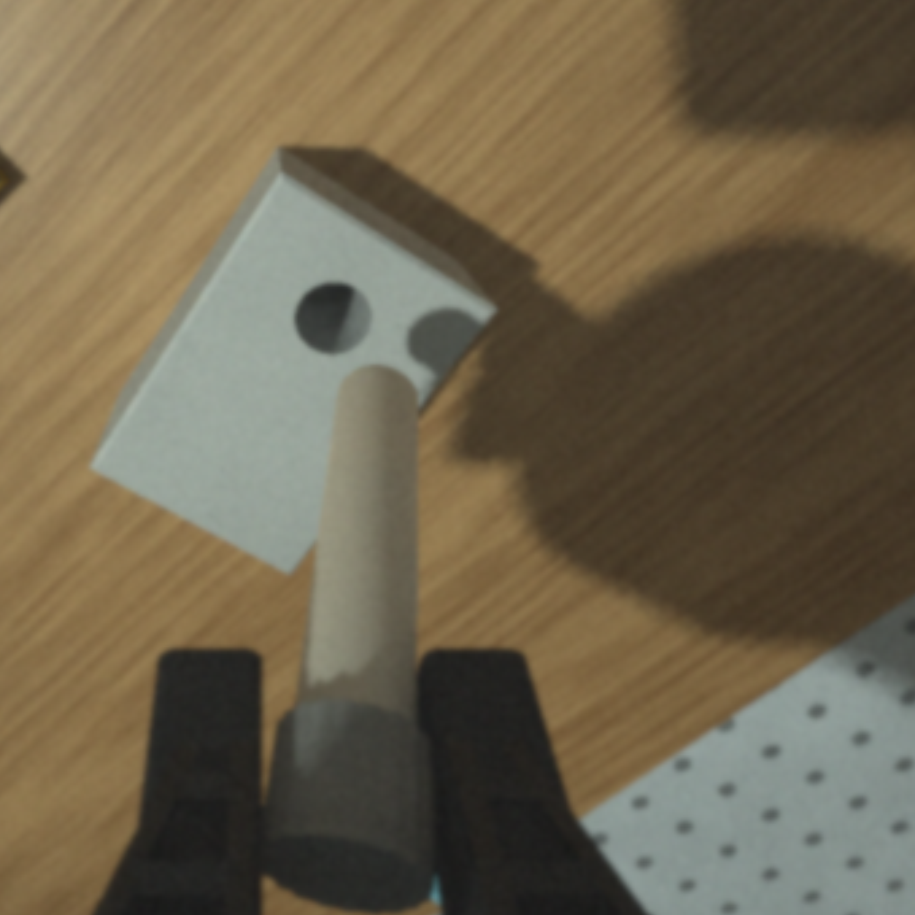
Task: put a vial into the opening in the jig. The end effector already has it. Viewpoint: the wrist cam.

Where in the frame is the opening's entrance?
(333, 318)
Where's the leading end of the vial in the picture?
(378, 392)
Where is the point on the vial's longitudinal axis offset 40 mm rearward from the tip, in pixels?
(353, 734)
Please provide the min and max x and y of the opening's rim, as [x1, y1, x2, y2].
[294, 281, 372, 354]
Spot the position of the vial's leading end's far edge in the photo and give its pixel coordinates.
(386, 419)
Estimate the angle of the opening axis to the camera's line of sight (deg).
21°
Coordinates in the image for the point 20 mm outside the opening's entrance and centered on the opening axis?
(347, 378)
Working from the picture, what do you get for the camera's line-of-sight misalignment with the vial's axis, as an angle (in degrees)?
41°
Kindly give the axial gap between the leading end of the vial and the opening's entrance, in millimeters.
19.7 mm
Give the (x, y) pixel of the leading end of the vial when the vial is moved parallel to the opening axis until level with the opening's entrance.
(358, 331)
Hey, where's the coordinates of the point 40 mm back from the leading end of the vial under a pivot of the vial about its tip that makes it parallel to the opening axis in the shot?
(457, 645)
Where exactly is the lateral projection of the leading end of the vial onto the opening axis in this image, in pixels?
(347, 377)
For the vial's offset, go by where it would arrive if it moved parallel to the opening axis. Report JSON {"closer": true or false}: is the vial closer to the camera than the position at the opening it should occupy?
{"closer": false}
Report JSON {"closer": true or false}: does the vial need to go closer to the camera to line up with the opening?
{"closer": true}
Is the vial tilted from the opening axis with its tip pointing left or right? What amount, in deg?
Right, 14°
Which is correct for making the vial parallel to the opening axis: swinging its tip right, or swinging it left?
Left
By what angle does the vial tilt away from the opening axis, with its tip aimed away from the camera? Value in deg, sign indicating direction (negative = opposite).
-12
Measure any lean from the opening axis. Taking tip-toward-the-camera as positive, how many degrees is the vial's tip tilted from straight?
12 degrees
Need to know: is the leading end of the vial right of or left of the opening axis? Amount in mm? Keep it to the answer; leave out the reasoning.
Right, 3.1 mm
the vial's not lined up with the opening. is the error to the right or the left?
to the right
